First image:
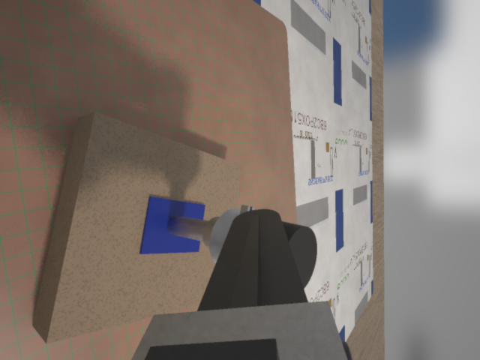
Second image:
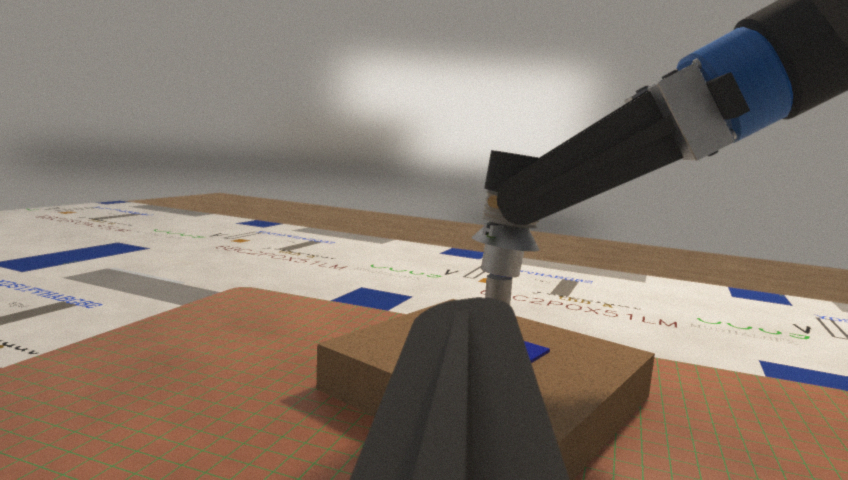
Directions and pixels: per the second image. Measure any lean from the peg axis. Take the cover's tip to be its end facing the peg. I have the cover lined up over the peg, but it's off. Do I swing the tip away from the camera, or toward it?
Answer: Away from the camera.
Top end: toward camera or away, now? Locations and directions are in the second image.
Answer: away
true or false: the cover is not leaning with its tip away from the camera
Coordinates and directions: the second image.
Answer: true
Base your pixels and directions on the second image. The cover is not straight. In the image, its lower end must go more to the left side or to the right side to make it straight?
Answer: right
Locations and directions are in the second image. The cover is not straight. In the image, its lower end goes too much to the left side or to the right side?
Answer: left
